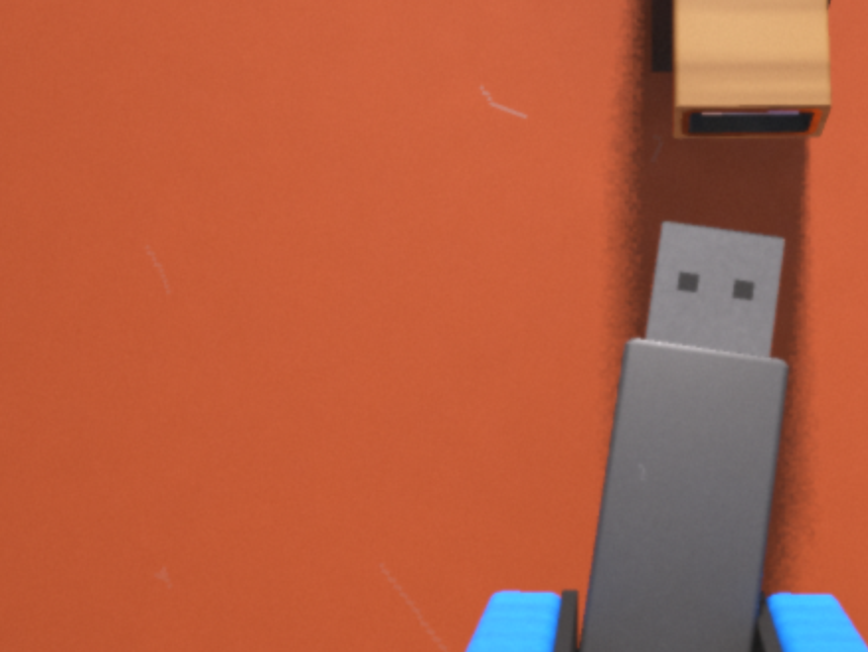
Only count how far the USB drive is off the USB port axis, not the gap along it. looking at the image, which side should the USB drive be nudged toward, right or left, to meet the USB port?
right

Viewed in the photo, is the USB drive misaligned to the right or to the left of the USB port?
Left

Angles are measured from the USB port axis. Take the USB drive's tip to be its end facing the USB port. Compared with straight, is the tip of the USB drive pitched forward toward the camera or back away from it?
The tip is pitched forward toward the camera.

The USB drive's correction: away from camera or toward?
Away from the camera.

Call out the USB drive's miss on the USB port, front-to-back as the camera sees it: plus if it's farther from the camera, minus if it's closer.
-0.7 mm

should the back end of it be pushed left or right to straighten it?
right

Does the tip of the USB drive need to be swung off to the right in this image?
No.
